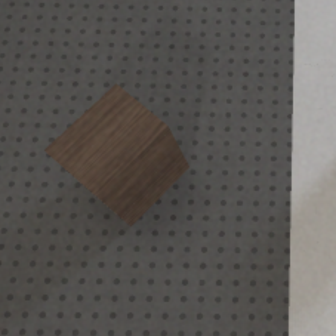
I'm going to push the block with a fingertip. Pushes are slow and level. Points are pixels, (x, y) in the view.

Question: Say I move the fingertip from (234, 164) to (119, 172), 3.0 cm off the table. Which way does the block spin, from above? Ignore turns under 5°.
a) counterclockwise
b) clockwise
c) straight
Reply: b
